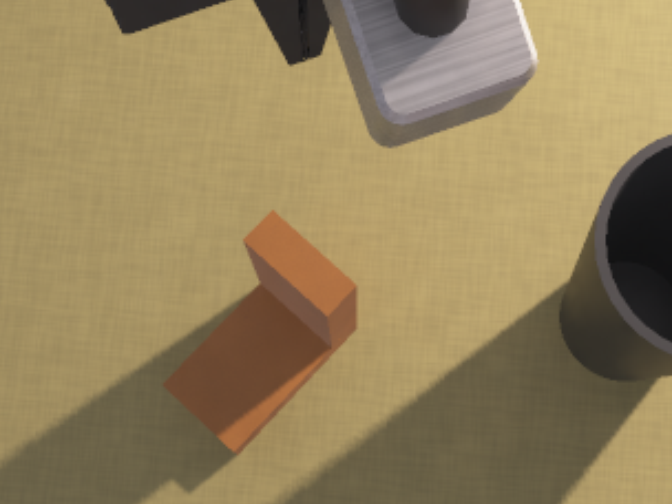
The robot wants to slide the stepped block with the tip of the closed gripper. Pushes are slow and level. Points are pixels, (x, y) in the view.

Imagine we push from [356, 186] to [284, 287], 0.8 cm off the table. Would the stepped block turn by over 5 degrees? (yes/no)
yes
